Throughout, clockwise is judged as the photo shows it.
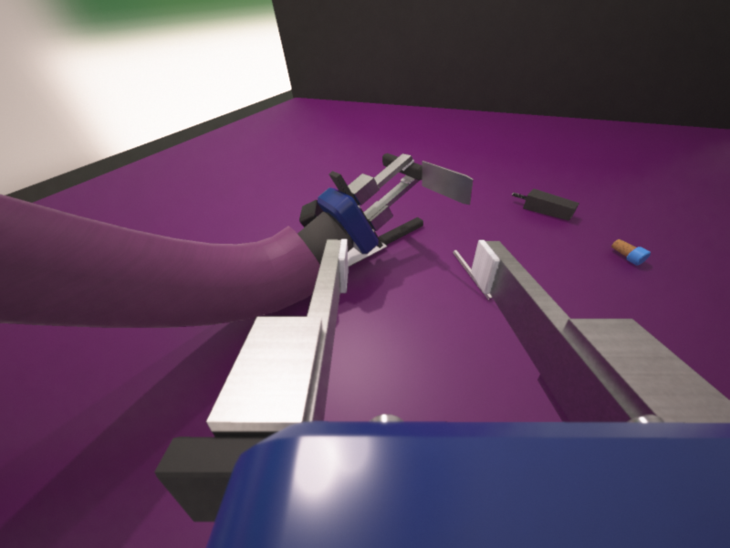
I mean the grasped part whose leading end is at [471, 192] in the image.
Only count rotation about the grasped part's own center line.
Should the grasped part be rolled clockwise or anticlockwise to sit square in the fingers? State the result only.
Anticlockwise
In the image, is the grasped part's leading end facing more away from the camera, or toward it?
Toward
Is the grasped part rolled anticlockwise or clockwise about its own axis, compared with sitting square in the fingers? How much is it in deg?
Clockwise, 20 degrees
